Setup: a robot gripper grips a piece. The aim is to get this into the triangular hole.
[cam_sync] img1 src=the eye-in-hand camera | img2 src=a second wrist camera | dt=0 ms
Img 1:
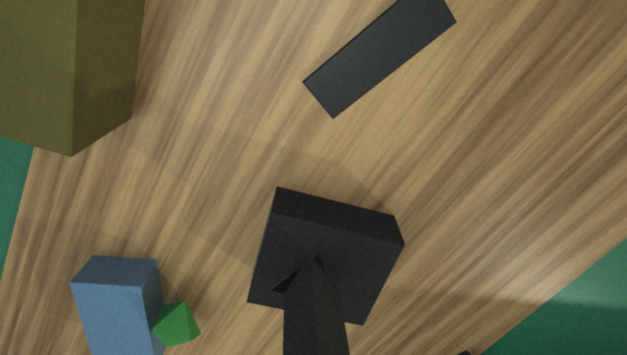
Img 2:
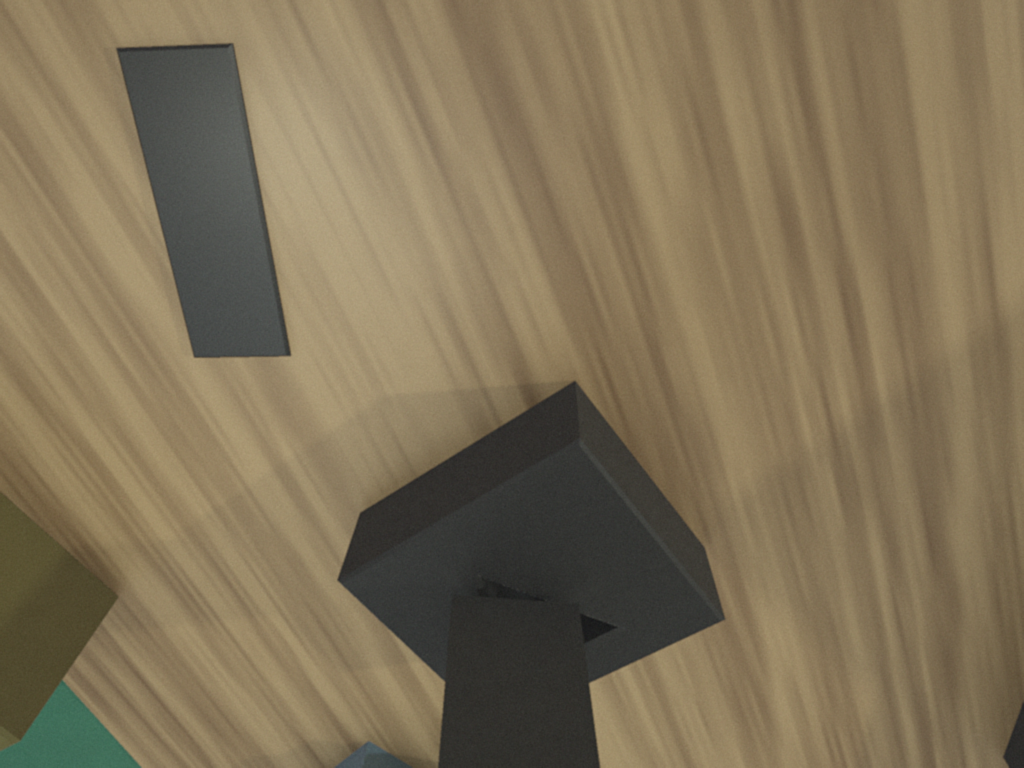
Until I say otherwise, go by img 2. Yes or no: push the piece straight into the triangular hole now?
No. Swing the piece's rear end 3° to the left and 2° further from the camera, pivoting on its tip. Twist it 18° clockwise, as seen from its rear end. Shift the piece 4 mm to the right and 5 mm further from the camera. Then push it straight in.
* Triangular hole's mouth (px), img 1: (306, 285)
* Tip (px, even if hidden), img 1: (311, 277)
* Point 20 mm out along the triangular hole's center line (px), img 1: (305, 327)
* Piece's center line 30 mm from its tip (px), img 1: (316, 347)
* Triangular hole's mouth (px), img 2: (533, 635)
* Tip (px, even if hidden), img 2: (511, 622)
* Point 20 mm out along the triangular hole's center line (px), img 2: (531, 730)
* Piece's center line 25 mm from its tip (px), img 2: (514, 744)
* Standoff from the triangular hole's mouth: 2 mm
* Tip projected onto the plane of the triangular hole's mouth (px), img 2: (512, 613)
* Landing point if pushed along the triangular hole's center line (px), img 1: (311, 273)
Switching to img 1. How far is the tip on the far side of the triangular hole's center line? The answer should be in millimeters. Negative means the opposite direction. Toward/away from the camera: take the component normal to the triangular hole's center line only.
-6
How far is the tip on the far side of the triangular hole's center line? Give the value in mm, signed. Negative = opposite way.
-6
